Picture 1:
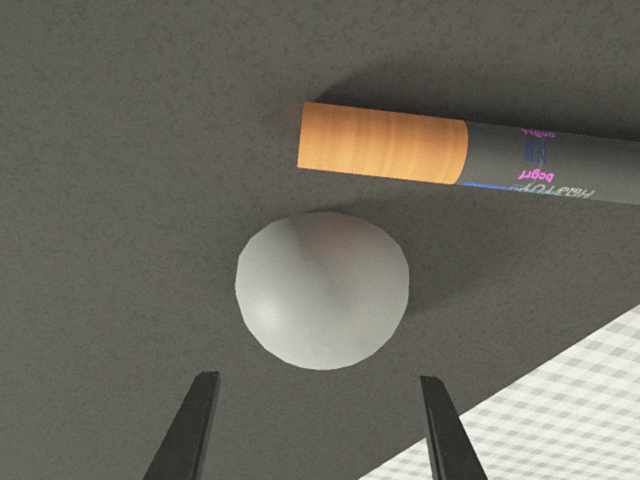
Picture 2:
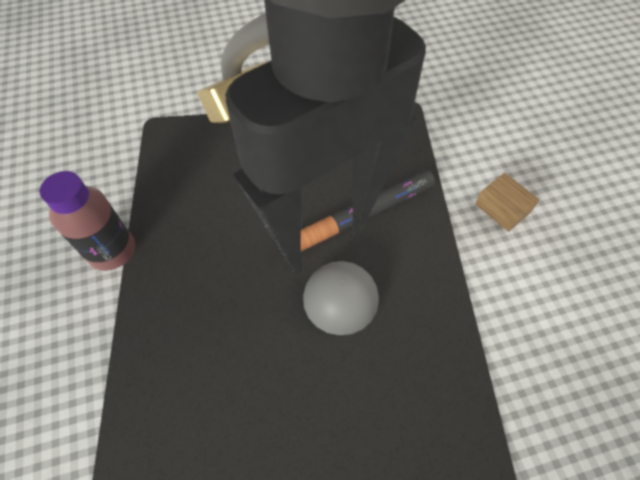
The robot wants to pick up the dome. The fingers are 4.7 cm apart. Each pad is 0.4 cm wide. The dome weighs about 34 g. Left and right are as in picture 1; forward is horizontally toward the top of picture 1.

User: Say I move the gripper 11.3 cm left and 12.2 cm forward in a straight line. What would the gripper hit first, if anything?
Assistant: The bottle
